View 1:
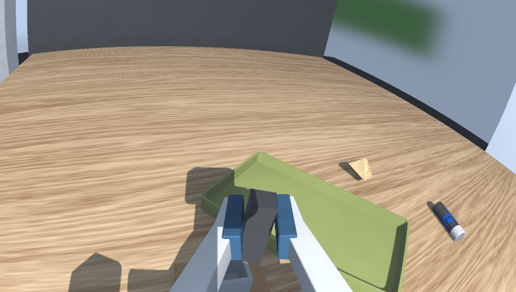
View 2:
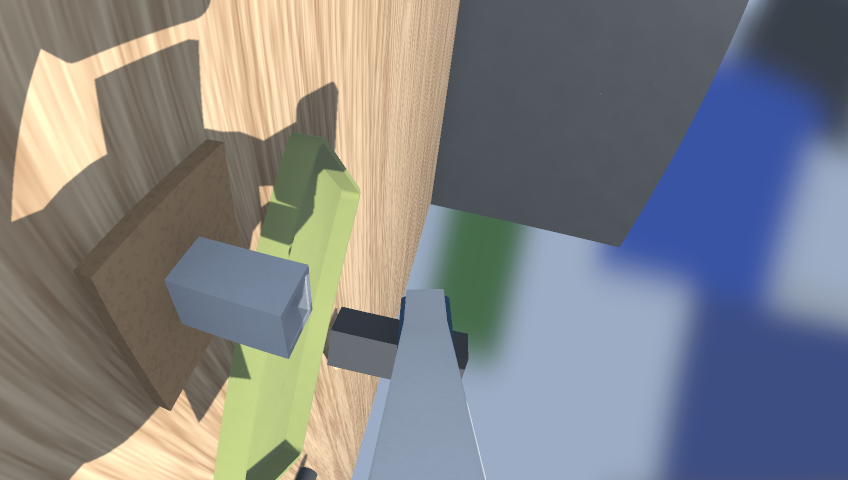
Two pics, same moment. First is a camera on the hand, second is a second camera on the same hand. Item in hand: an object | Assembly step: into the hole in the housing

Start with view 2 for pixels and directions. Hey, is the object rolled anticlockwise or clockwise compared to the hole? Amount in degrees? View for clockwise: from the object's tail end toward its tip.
Clockwise, 18°
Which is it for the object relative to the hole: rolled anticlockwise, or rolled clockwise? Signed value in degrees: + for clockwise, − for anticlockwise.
18
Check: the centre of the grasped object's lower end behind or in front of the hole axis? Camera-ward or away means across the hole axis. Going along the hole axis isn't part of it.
Behind
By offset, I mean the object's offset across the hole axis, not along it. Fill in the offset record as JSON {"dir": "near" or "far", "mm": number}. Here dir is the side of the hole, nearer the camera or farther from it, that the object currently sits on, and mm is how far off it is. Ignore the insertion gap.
{"dir": "far", "mm": 7.4}
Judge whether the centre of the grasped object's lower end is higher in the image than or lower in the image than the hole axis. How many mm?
Lower, 3.3 mm
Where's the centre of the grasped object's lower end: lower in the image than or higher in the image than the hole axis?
Lower
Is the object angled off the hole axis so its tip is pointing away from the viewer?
No
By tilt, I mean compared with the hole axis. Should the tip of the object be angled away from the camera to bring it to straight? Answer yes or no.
yes
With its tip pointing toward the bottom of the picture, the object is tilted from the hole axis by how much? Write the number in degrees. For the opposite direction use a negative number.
1
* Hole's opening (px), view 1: (232,267)
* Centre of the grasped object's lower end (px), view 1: (248,253)
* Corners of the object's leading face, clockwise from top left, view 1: (237,242), (260,246), (260,263), (236,260)
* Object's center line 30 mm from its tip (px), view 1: (261,207)
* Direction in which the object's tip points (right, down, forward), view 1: [-0.20, 0.88, 0.43]
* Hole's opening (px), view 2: (298,312)
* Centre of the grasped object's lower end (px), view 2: (334,335)
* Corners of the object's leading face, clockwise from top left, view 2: (341,306), (337,340), (327,365), (330,329)
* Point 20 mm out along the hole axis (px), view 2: (373,332)
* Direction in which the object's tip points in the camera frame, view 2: [-0.98, -0.21, -0.01]
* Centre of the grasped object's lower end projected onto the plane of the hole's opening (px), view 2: (302,326)
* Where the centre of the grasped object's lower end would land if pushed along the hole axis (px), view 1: (246,263)
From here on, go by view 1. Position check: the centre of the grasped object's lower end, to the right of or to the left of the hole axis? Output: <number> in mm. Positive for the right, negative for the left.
6.4
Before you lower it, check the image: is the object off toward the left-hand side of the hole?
No
